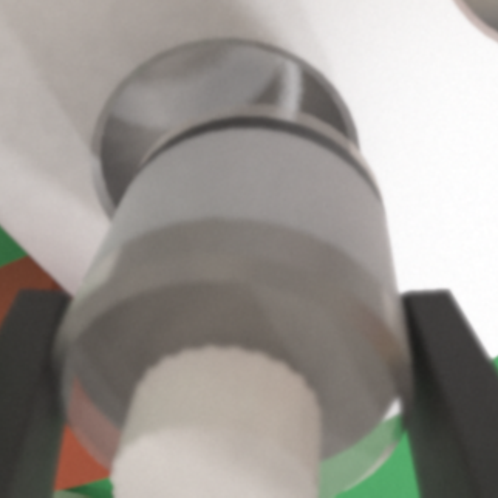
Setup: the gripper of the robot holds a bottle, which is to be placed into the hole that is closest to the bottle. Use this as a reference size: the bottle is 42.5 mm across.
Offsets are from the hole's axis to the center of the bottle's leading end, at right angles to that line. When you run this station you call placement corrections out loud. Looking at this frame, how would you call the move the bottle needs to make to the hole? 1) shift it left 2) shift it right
1
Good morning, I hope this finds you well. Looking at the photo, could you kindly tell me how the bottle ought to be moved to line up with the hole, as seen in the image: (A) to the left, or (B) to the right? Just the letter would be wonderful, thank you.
A
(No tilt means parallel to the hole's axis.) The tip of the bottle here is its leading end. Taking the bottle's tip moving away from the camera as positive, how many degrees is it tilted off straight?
1.7°
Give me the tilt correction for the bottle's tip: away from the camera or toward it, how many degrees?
Toward the camera, 1.7°
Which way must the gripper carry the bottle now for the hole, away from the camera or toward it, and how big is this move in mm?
Toward the camera, 6.1 mm.
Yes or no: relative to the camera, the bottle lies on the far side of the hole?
Yes
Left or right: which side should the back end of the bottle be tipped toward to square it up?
Right
